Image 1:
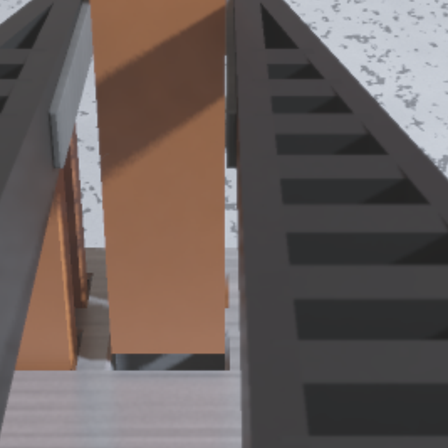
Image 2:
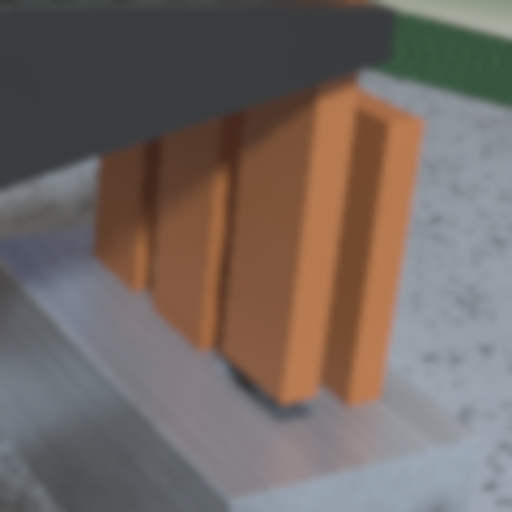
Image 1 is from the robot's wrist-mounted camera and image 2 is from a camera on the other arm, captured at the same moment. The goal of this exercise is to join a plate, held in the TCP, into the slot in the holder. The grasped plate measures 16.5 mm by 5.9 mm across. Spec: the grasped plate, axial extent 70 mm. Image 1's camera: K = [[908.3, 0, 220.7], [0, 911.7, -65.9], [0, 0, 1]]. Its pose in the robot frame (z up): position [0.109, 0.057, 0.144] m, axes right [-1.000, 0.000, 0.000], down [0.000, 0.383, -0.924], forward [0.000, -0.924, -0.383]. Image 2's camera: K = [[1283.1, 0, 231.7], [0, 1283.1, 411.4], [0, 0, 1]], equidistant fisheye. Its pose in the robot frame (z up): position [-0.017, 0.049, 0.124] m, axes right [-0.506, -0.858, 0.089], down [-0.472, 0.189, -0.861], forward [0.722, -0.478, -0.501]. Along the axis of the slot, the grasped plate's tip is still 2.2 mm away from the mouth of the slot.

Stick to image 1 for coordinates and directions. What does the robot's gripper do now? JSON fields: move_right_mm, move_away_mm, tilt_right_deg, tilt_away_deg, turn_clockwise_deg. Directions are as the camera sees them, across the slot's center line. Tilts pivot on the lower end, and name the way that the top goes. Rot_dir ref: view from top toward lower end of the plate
{"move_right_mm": -0.2, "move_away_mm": 0.1, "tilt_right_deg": 0, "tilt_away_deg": 0, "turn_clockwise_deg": 0}

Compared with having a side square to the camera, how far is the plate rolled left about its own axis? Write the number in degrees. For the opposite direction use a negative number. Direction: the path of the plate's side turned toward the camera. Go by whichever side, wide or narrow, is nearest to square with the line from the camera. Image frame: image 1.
+4
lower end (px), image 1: [169, 338]
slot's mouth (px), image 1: [168, 349]
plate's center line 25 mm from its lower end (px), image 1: [165, 202]
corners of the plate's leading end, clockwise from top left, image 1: [116, 323], [224, 323], [224, 354], [111, 354]
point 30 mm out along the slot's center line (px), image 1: [163, 185]
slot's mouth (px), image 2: [266, 387]
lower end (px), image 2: [268, 375]
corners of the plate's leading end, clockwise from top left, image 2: [221, 353], [255, 346], [316, 397], [281, 405]
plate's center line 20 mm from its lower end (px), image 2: [282, 247]
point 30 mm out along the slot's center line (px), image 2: [288, 194]
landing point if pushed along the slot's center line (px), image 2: [266, 388]
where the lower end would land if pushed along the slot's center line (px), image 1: [169, 349]

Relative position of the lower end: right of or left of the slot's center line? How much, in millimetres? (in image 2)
0.0 mm

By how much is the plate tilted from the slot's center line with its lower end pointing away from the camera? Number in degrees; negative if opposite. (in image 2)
0

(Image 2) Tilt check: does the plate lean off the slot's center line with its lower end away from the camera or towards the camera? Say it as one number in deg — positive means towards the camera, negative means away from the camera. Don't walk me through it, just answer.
0
